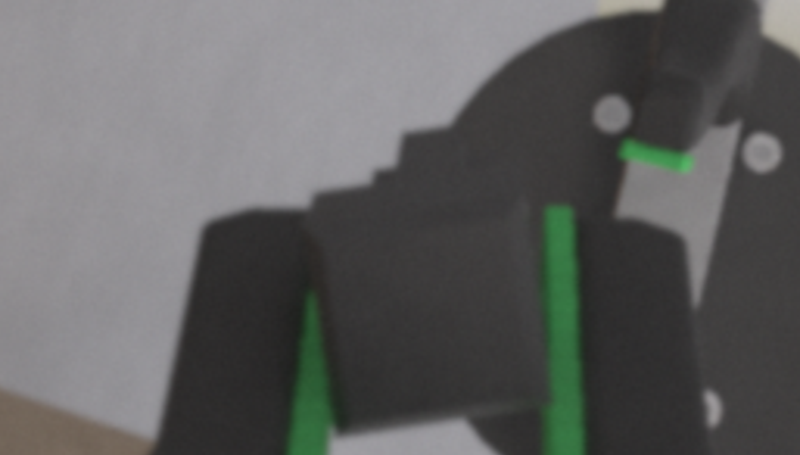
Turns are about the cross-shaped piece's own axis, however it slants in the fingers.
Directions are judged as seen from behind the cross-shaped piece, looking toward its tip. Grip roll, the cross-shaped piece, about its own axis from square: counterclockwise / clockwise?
Counterclockwise

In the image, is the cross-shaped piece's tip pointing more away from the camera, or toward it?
Away
